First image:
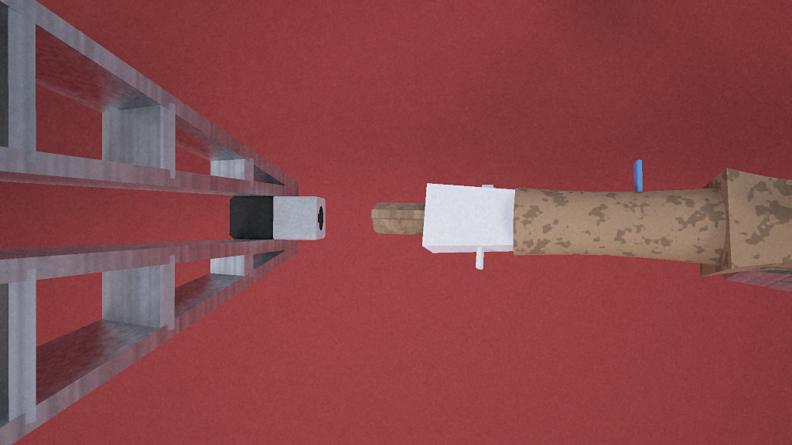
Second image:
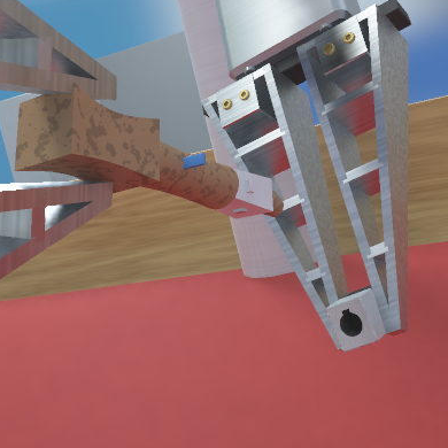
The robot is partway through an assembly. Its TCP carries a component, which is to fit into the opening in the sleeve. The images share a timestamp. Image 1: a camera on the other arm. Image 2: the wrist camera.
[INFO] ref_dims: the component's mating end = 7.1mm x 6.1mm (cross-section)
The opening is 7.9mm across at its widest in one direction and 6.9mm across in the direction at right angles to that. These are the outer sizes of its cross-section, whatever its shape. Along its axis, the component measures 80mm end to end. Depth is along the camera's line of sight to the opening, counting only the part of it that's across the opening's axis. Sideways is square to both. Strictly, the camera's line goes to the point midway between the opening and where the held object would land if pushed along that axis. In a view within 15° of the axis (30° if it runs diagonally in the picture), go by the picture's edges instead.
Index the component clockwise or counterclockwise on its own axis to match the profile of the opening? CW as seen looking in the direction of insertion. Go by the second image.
counterclockwise
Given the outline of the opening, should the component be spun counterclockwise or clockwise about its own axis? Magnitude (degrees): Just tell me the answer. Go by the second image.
counterclockwise, 12°
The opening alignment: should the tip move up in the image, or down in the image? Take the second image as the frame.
down
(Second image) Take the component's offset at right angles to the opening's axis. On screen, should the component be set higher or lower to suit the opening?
lower
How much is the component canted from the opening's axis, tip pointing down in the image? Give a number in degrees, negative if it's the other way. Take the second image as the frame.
17
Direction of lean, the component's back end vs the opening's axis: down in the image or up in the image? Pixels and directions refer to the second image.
up
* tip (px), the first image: [377, 218]
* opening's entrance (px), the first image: [321, 218]
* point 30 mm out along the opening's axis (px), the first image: [427, 219]
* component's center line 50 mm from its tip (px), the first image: [664, 224]
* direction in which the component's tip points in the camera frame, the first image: [-0.95, -0.03, 0.31]
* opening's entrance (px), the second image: [351, 324]
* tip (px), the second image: [274, 206]
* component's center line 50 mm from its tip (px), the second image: [153, 164]
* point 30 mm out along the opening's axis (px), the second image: [312, 353]
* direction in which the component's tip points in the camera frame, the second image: [0.54, 0.26, 0.80]
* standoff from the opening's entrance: 18.6 mm
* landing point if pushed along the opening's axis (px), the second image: [300, 201]
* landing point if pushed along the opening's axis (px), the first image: [284, 217]
